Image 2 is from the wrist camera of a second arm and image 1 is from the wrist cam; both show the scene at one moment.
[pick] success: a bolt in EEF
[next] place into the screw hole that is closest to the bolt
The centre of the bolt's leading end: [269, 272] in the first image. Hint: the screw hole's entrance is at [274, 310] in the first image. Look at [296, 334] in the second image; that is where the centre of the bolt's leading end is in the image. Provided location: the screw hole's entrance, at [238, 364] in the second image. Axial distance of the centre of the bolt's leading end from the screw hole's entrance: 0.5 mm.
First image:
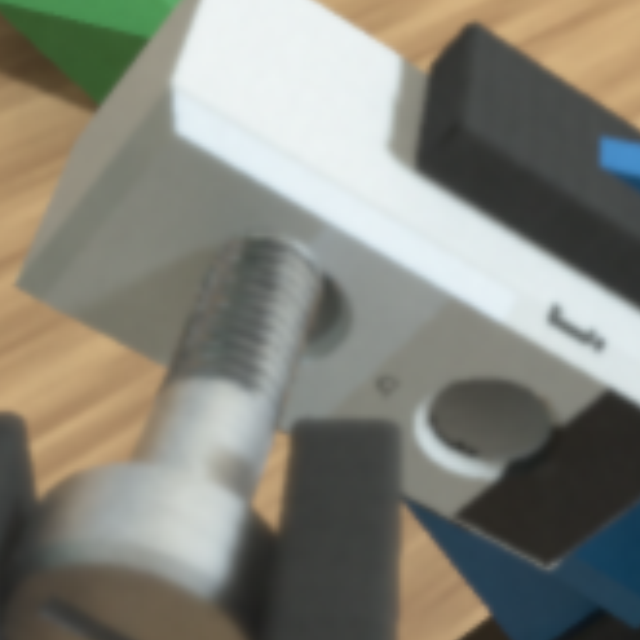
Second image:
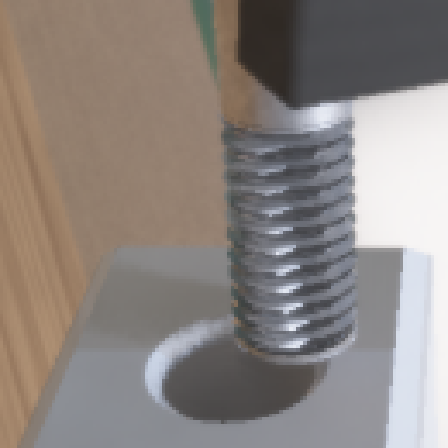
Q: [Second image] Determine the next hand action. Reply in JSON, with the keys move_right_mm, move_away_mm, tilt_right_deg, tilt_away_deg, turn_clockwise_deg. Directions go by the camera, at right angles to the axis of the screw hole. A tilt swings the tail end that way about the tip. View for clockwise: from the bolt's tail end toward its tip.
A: {"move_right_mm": -3.8, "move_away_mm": -1.8, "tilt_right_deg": -2, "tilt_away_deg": -5, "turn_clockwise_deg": 0}
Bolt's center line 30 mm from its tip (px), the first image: [142, 612]
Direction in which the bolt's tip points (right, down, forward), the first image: [0.15, -0.56, 0.82]
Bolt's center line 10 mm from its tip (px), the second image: [290, 191]
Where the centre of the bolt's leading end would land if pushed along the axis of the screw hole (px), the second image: [297, 341]
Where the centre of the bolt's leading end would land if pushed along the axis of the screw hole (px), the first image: [271, 267]
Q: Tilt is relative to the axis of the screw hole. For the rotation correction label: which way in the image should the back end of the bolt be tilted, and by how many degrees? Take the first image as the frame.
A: Right, 5°
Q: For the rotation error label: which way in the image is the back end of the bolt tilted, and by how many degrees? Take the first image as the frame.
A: Left, 5°
